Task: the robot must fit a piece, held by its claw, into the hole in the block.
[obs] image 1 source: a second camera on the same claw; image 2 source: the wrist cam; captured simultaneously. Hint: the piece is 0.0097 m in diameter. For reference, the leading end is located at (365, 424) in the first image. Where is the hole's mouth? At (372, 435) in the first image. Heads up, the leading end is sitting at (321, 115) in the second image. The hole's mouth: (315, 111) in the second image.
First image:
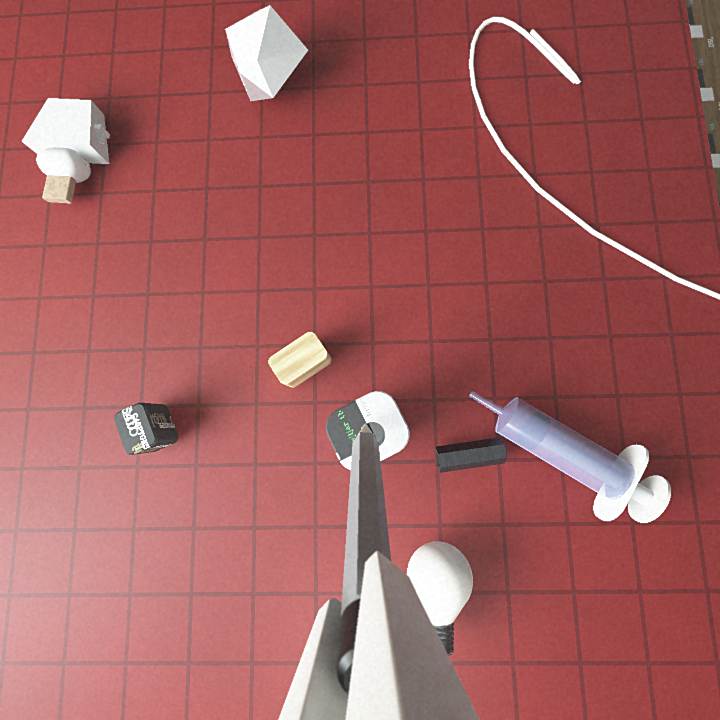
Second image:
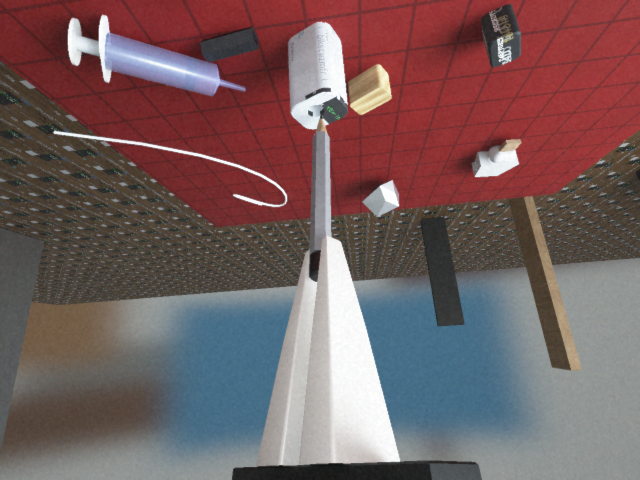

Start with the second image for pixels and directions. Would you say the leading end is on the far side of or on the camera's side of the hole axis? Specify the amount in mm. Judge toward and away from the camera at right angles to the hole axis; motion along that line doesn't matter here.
4.1 mm to the far side
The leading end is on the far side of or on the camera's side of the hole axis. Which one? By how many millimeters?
4.1 mm to the far side
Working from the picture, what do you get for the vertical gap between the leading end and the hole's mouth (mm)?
0.4
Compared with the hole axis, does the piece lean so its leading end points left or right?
right
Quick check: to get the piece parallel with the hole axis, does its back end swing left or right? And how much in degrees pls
3° right
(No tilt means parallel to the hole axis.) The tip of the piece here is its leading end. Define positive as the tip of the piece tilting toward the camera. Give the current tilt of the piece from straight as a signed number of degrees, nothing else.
-18
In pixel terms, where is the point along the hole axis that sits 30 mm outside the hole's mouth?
(318, 154)
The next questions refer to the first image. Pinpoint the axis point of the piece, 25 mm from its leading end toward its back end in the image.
(365, 447)
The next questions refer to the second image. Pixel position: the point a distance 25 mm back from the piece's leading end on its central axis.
(321, 141)
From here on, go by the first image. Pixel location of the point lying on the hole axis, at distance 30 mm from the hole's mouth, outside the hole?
(371, 437)
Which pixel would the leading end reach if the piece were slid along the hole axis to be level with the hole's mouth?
(365, 424)
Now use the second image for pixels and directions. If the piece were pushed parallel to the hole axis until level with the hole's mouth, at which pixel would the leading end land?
(321, 115)
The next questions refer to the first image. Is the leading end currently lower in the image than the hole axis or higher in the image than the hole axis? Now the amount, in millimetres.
4.2 mm higher
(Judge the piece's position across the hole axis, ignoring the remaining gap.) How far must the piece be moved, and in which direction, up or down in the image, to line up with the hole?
4.2 mm down
